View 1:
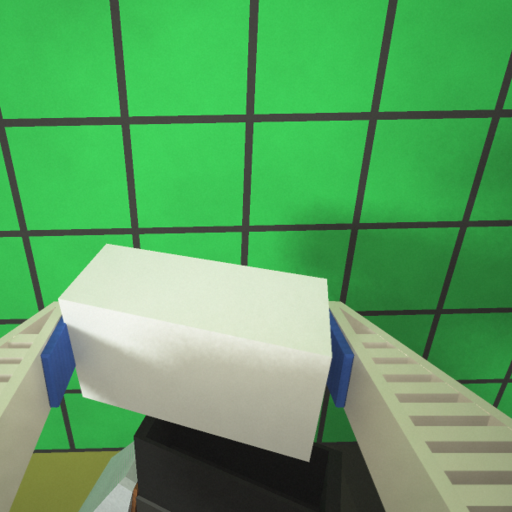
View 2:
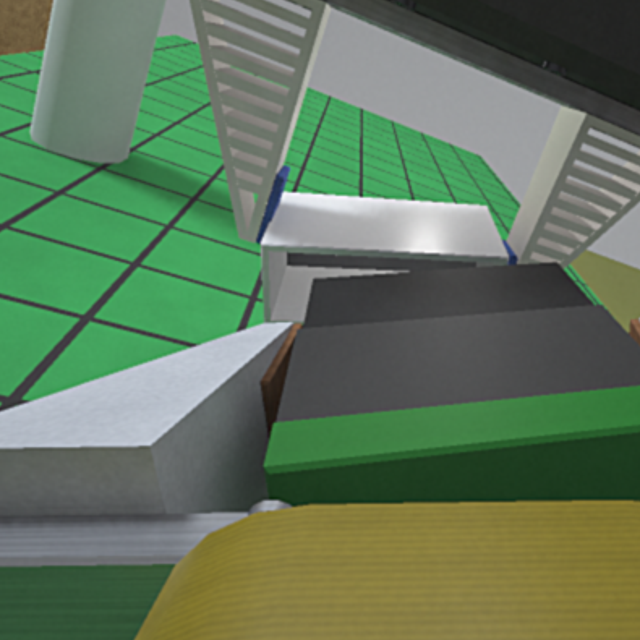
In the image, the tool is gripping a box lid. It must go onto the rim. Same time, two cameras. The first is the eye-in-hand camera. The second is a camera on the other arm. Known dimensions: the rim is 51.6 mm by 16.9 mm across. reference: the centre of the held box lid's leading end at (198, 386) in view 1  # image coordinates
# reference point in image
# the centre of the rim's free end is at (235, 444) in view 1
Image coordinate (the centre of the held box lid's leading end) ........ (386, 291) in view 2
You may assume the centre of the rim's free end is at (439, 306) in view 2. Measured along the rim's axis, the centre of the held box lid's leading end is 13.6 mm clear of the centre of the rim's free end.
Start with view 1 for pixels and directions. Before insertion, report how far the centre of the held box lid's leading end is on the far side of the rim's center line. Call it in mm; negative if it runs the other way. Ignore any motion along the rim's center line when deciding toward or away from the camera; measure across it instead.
4.8
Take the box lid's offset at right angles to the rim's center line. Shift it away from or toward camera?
Toward
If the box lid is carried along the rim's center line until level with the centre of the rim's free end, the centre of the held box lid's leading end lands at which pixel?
(198, 424)
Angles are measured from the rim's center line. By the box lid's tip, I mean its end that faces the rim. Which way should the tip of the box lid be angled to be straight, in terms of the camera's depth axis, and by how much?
Toward the camera, 6.7°
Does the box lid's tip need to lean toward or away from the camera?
It needs to lean toward the camera.
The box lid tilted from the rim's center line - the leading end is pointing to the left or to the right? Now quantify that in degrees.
right, 0.4°
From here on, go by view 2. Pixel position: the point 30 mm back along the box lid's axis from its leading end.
(385, 239)
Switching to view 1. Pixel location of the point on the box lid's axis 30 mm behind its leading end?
(196, 300)
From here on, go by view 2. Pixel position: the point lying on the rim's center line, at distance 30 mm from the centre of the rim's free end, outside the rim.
(426, 260)
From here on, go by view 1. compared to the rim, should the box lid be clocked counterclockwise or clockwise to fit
clockwise
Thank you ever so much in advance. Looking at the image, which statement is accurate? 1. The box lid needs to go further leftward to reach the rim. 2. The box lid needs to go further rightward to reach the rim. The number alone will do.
2
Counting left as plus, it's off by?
10.0 mm
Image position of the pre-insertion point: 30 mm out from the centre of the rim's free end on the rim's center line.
(239, 353)
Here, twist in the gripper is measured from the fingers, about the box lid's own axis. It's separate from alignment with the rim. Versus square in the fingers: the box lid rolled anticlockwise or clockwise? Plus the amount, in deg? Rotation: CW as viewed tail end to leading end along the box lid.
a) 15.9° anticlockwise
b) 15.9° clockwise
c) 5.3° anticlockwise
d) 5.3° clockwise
b
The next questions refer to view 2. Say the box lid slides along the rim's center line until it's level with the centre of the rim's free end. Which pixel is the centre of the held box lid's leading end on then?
(388, 316)
